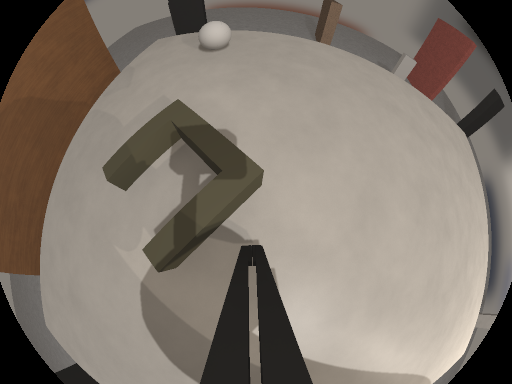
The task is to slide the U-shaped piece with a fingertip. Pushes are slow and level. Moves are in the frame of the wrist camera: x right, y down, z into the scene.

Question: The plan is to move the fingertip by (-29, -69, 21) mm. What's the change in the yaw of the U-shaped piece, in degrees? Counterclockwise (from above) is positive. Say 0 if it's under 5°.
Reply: 19

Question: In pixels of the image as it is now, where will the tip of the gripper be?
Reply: (219, 159)

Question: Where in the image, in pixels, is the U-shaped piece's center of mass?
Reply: (179, 165)

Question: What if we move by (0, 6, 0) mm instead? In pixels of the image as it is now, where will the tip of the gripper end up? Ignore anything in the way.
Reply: (251, 254)

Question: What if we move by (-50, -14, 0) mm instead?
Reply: (187, 227)

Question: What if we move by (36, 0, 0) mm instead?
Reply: (300, 246)

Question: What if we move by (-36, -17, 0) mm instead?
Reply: (203, 224)

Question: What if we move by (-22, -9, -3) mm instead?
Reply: (221, 236)

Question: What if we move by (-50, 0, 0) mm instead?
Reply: (188, 244)
